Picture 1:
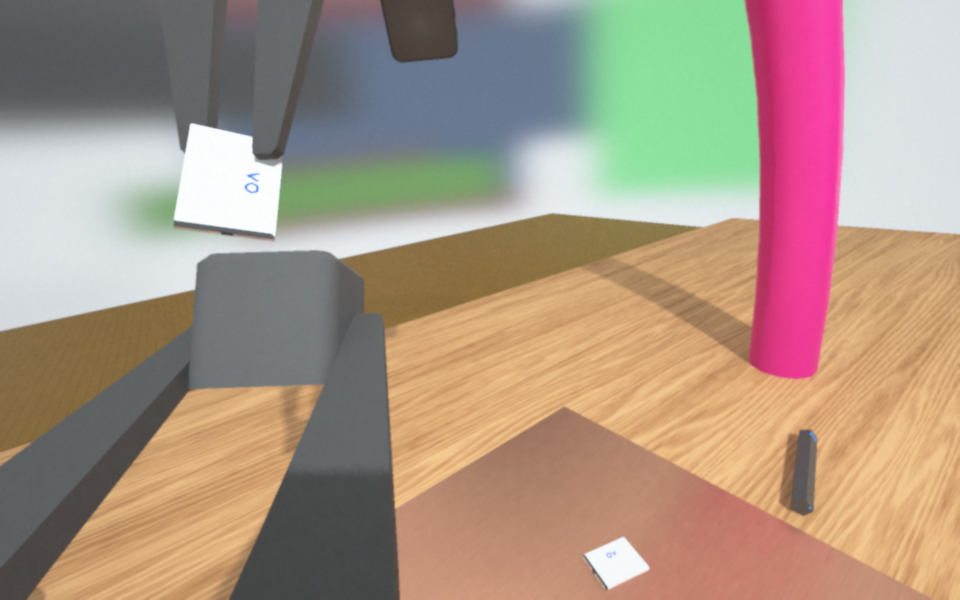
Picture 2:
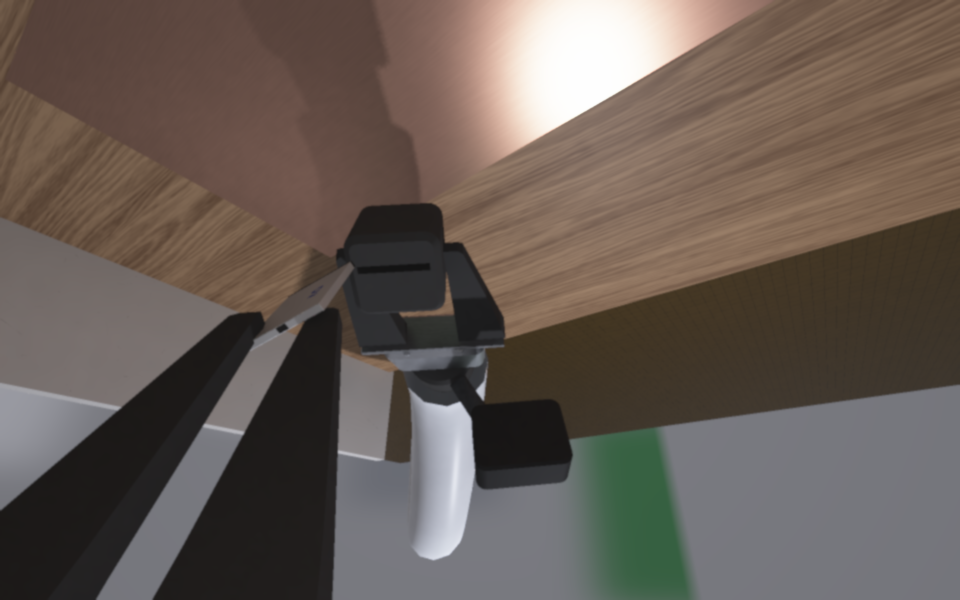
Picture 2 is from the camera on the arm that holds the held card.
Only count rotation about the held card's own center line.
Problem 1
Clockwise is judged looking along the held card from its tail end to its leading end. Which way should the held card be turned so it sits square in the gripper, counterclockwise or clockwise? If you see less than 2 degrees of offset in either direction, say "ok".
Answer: Clockwise

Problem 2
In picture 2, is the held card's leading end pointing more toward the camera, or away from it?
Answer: Away

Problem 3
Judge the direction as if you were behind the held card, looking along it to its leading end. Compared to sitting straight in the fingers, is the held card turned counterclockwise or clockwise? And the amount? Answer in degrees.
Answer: 27 degrees counterclockwise
